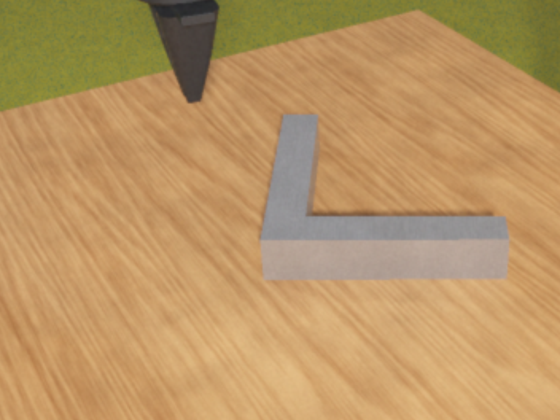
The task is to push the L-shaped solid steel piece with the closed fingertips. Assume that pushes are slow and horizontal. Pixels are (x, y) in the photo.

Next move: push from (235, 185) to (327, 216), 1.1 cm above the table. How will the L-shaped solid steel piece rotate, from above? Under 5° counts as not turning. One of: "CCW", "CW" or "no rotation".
no rotation
